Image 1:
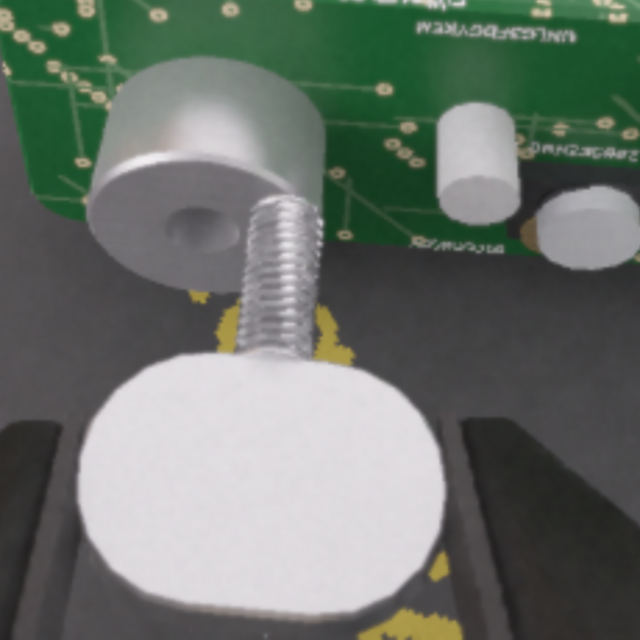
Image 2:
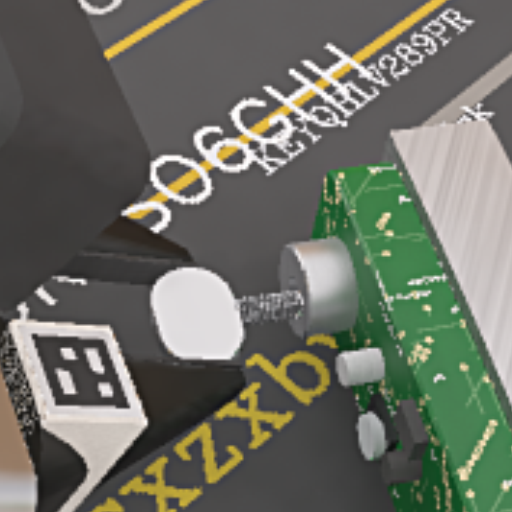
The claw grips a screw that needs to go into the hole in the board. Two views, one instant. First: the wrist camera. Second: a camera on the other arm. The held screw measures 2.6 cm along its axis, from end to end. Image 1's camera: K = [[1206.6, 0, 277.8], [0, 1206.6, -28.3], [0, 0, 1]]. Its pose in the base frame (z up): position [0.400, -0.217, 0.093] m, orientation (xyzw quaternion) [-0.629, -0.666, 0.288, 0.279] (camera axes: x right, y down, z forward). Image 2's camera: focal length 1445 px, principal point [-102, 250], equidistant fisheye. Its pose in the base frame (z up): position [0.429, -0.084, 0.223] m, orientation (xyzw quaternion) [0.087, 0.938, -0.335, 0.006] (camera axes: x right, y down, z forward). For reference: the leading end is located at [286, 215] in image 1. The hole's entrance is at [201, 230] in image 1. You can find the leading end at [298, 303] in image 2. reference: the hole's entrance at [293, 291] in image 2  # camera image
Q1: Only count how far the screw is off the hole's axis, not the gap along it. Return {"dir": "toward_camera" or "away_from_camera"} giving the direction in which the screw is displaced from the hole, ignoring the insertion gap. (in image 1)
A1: {"dir": "toward_camera"}
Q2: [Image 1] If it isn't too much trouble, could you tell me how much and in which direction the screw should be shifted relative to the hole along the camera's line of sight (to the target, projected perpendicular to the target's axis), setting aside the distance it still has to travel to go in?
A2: 5.5 mm away from the camera
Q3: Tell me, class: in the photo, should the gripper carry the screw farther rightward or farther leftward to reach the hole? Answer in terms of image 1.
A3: It should carry it farther leftward.
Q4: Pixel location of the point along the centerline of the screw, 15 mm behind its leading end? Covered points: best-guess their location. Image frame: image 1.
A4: [266, 426]
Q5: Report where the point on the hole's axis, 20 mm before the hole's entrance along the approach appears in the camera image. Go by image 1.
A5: [157, 508]
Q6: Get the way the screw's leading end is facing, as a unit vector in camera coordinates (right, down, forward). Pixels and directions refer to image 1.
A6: [0.08, -0.68, 0.73]
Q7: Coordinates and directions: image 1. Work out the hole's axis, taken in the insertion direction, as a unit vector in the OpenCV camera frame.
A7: [0.08, -0.68, 0.73]
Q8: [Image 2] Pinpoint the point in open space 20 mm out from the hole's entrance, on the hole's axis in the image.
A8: [186, 307]
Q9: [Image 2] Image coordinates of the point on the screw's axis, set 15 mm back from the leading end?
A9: [216, 316]
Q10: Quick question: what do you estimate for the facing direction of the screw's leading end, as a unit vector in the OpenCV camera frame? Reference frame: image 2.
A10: [0.99, -0.14, 0.03]
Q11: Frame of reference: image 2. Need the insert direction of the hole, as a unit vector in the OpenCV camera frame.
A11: [0.99, -0.14, 0.03]
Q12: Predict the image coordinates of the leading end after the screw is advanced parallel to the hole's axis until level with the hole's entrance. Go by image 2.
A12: [308, 301]
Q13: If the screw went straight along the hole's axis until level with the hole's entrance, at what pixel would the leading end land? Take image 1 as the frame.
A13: [288, 194]
